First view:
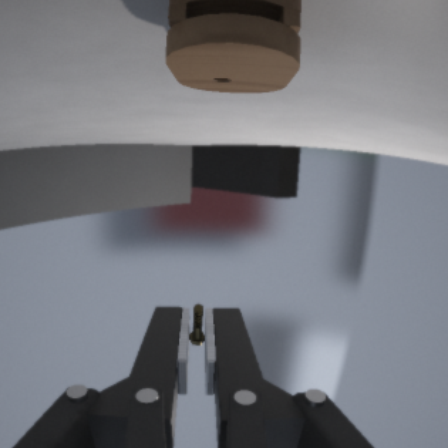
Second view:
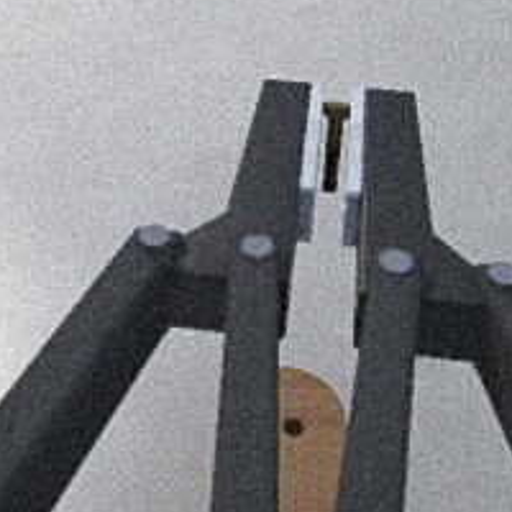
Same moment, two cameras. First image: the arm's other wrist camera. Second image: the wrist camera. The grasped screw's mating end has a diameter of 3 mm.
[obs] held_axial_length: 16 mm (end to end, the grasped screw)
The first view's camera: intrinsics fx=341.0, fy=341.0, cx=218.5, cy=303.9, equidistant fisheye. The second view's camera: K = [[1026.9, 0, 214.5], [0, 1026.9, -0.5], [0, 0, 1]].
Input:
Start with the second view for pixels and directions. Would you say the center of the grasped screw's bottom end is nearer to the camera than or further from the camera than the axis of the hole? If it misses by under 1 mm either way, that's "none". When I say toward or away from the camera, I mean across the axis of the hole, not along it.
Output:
Further
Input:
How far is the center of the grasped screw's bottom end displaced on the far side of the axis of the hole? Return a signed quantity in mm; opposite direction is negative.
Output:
+3.5
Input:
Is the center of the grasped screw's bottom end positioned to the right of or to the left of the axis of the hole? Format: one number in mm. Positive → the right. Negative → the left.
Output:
+4.0
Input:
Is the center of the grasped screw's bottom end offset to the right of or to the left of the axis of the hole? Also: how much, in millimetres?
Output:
4.0 mm right
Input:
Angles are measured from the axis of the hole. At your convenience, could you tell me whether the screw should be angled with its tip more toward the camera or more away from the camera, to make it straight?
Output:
Away
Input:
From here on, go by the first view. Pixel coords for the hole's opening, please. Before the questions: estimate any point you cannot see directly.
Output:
(221, 80)
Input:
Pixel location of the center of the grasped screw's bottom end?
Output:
(198, 307)
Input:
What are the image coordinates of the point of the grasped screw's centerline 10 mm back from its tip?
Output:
(197, 328)
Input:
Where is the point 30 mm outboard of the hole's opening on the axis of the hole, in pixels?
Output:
(216, 194)
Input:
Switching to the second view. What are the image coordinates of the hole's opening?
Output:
(293, 427)
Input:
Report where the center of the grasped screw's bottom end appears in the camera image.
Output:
(329, 190)
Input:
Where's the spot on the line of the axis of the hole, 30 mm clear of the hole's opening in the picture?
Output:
(299, 328)
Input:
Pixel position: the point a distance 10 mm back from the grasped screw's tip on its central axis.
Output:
(334, 137)
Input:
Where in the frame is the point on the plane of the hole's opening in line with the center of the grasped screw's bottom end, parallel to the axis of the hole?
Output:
(313, 415)
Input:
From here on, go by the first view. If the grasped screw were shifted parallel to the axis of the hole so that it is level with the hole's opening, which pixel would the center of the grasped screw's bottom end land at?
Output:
(205, 82)
